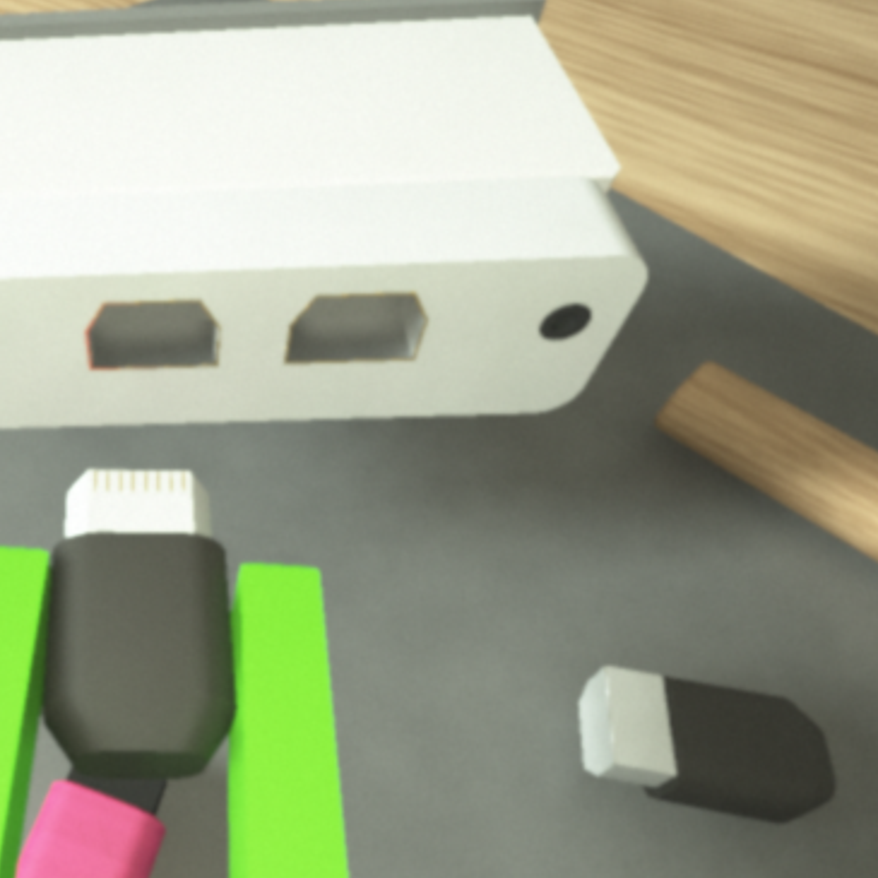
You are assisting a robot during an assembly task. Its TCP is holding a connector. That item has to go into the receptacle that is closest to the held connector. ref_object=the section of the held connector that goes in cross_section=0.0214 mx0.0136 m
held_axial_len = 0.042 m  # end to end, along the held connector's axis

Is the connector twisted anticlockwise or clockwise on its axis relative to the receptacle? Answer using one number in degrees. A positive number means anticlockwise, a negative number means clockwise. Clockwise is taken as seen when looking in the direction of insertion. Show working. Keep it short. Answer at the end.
Across its tip, its midline runs from (68, 496) to (207, 497)
Matched to the receptacle, that would run from (69, 499) to (208, 495)
So it's rolled about 3° clockwise
Final answer: -3
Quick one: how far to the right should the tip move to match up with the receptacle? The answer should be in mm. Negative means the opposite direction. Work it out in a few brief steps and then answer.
Tip at (138, 497), receptacle at (152, 336)
Gap along the axis ≈ 30.7 mm
Pushed straight in, it lands at (137, 355)
Its miss has a component of 15.3 px to the left
Scale that way ≈ 5.78 px/mm
Offset = 15.3 / 5.78 = 2.6 mm
Final answer: 2.6
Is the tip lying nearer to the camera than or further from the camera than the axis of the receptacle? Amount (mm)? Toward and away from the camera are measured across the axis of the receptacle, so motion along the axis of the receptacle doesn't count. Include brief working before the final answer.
Tip at (138, 497), receptacle at (152, 336)
Gap along the axis ≈ 30.7 mm
Pushed straight in, it lands at (137, 355)
Its miss has a component of 19.3 px further from the camera
Scale that way ≈ 4.32 px/mm
Offset = 19.3 / 4.32 = 4.5 mm
Final answer: 4.5 mm further
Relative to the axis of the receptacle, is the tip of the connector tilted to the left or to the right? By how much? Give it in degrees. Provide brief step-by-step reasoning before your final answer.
Tip at (138, 497)
30 mm back along its center line: (139, 679)
If it were straight, that would be at (139, 679)
The difference has a component of 0.0 px to the right
At about 7.52 px/mm, that's 0.0 / 7.52 = 0.0 mm
Its rear end leans asin(0.0 / 30) = 0° that way
Final answer: 0°
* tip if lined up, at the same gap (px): (155, 479)
